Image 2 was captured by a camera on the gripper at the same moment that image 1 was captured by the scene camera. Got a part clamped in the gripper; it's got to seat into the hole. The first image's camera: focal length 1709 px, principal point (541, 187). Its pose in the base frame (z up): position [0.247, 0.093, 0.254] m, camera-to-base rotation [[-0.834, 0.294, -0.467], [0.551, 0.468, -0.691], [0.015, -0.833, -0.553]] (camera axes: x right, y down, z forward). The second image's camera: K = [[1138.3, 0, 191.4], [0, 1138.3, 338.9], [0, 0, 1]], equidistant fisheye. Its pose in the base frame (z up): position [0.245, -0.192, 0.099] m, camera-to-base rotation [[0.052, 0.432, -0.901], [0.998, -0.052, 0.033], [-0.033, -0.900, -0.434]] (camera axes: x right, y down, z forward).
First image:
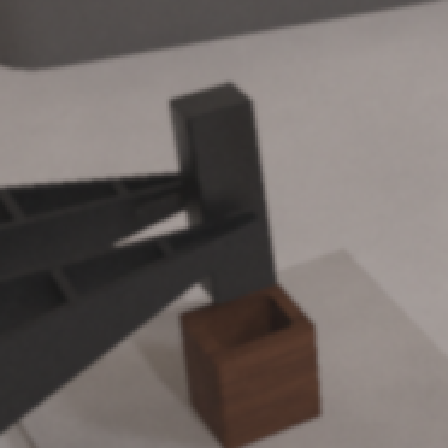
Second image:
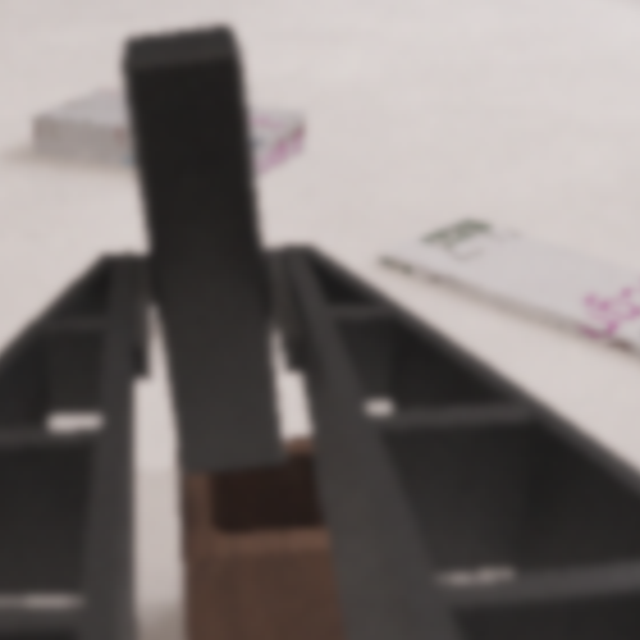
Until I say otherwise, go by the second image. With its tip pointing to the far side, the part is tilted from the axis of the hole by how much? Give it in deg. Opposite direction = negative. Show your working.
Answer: Tip at (229, 437)
30 mm back along its center line: (196, 177)
If it were straight, that would be at (223, 175)
The difference has a component of 1.0 px to the near side
At about 3.06 px/mm, that's 1.0 / 3.06 = 0.3 mm
Its top leans asin(0.3 / 30) = 1° that way, so its tip points to the far side
So: +1
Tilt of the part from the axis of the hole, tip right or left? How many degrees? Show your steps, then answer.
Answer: Tip at (229, 437)
30 mm back along its center line: (196, 177)
If it were straight, that would be at (223, 175)
The difference has a component of 26.9 px left
At about 10.13 px/mm, that's 26.9 / 10.13 = 2.7 mm
Its top leans asin(2.7 / 30) = 5° that way, so its tip points right
So: Right, 5°
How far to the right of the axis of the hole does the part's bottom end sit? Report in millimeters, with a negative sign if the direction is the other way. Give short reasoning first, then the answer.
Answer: Tip at (229, 437), hole at (267, 490)
Gap along the axis ≈ 6.9 mm
Pushed straight in, it lands at (230, 490)
Its miss has a component of 37.4 px left
Scale that way ≈ 8.86 px/mm
Offset = 37.4 / 8.86 = 4.2 mm
So: -4.2
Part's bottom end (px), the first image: (237, 284)
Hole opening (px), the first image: (246, 321)
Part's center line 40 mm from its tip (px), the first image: (212, 116)
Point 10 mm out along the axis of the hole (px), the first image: (243, 283)
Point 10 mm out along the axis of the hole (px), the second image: (267, 412)
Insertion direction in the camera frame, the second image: [0.03, 0.90, 0.43]
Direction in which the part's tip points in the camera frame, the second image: [0.12, 0.89, 0.44]
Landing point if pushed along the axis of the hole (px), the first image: (240, 310)
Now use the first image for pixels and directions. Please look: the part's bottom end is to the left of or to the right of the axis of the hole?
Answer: Left
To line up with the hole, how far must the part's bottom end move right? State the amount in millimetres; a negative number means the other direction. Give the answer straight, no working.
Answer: +1.2
